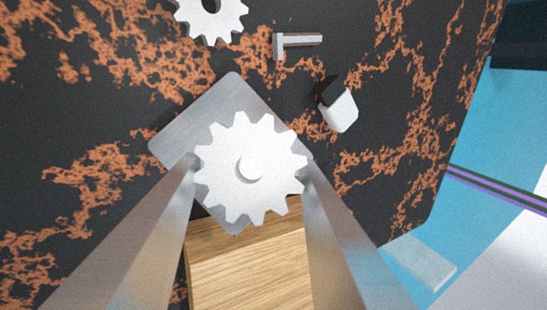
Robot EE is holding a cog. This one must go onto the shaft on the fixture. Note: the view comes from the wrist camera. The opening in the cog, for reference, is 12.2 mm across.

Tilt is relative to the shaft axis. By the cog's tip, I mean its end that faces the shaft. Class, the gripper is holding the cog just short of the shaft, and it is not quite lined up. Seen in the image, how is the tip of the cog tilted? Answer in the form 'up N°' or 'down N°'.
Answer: up 6°

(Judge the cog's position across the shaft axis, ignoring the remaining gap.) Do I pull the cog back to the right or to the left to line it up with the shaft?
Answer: left

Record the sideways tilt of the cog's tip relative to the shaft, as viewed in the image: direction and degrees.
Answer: Right, 7°

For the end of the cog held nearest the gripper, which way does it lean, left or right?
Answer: left

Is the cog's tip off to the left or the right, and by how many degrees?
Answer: The right, 7°
